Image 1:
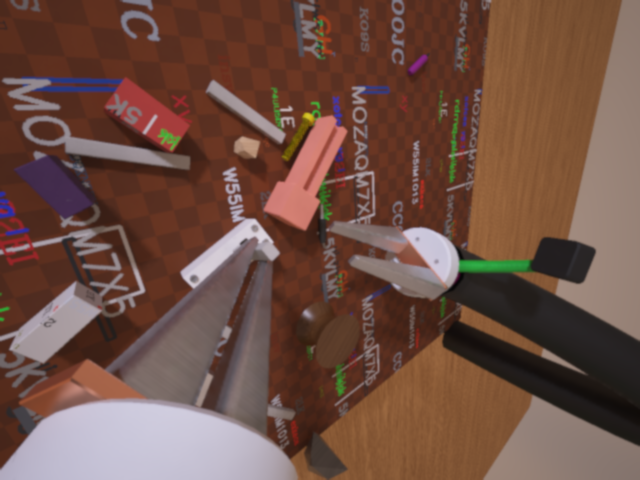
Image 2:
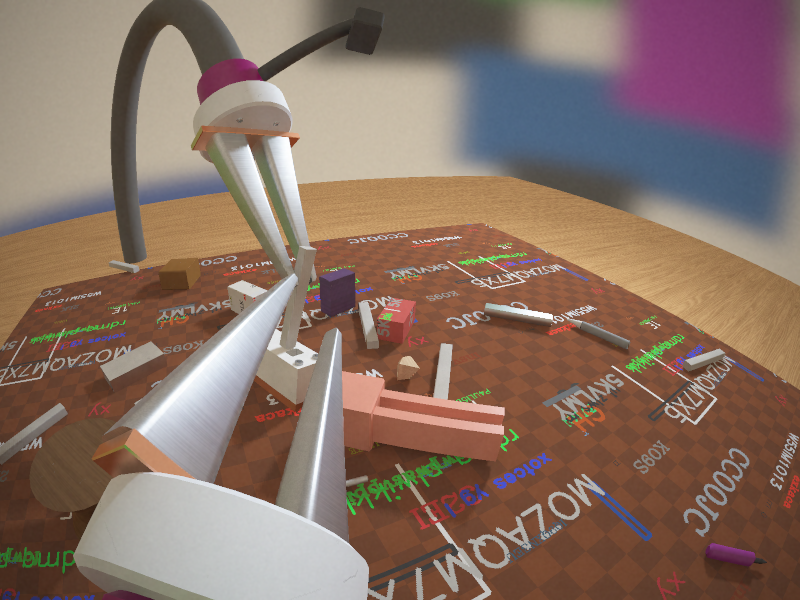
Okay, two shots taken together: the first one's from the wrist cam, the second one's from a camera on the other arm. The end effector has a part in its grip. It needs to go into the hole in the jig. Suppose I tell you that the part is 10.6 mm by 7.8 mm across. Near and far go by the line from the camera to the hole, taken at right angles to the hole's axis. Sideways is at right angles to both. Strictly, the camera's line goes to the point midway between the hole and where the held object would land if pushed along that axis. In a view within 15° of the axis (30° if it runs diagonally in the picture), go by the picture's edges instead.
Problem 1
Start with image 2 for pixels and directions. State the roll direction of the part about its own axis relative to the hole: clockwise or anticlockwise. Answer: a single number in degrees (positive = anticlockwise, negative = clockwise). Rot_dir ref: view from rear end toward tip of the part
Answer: 0
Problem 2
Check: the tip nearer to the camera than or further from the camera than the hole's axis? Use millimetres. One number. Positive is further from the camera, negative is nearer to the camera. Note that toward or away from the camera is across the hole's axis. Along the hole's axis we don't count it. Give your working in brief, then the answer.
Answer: Image 2: tip at x=287, y=345, hole at x=294, y=352
Image 1: tip at x=239, y=252, hole at x=246, y=245
Let g be the gap along the axis, d the offset away from image 2's camera, and s the offset to the right in image 2
s ≈ -5.7 mm
In image 2 it looks 4.7 mm out along the axis: 0.89 g + 0.45 d = 4.7
In image 1 it looks -3.9 mm out along the axis: 0.28 g - 0.91 d - 0.31 s = -3.9
Solving: g = 1.8 mm, d = 6.8 mm
Answer: +6.8
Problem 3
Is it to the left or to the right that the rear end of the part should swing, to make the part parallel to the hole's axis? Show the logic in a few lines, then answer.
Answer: Tip at x=287, y=345
50 mm back along its center line: x=300, y=282
If it were straight, that would be at x=292, y=280
The difference has a component of 8.5 px to the right
At about 1.42 px/mm, that's 8.5 / 1.42 = 6.0 mm
Its rear end leans asin(6.0 / 50) = 7° that way, so its tip points to the left
Answer: left
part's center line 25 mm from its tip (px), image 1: x=247, y=251
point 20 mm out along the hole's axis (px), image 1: x=253, y=247
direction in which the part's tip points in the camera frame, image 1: [-0.51, 0.05, 0.86]
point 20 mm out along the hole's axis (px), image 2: x=296, y=327
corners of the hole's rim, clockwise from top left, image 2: x=284, y=351, x=297, y=348, x=304, y=352, x=292, y=356
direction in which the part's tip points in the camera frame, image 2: [-0.27, 0.93, 0.26]
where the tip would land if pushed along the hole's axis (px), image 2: x=287, y=347
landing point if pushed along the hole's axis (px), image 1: x=238, y=252
